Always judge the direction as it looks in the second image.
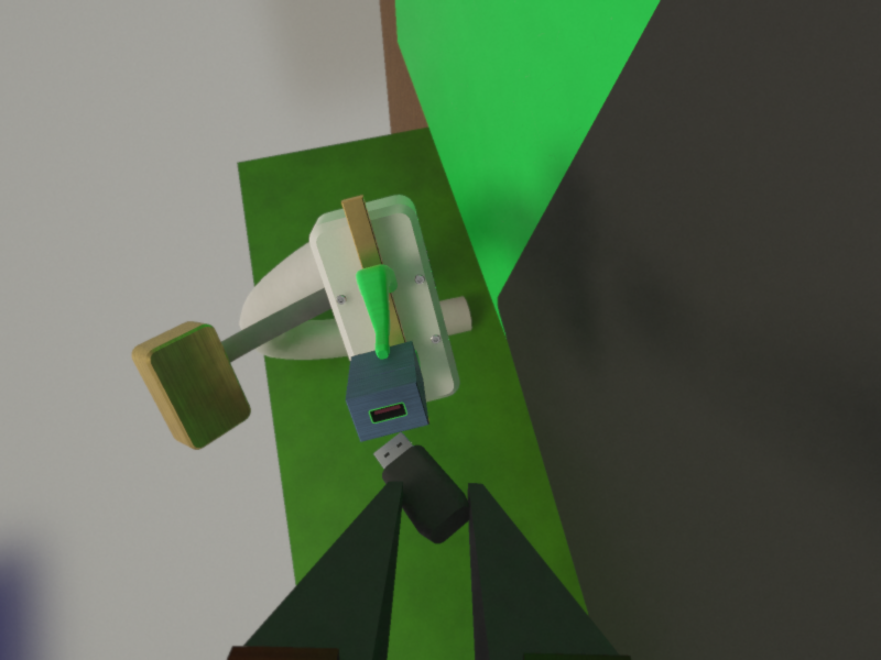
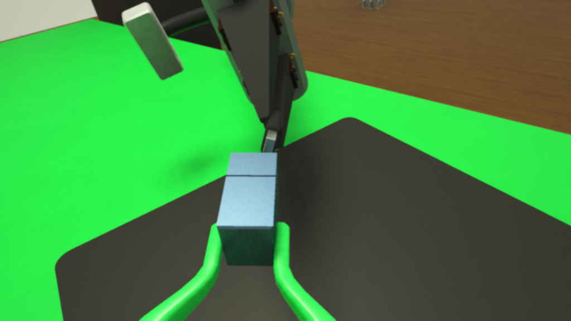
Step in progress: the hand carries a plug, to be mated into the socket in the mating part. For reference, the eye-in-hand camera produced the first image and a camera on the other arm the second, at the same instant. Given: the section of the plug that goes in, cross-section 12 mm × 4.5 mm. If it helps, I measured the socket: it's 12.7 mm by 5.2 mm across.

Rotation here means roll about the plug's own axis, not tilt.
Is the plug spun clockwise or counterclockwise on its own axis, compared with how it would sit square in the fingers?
Clockwise
